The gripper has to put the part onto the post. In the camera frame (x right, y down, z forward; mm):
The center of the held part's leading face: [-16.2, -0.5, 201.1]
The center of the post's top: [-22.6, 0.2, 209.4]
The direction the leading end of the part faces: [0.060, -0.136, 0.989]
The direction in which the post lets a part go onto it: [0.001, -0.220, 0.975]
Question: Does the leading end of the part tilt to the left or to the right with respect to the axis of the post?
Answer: Right
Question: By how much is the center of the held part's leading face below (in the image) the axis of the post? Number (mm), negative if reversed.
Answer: -2.6
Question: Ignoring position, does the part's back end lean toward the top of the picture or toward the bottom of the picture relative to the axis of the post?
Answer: Up
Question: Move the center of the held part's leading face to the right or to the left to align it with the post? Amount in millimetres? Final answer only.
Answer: 6.4 mm left
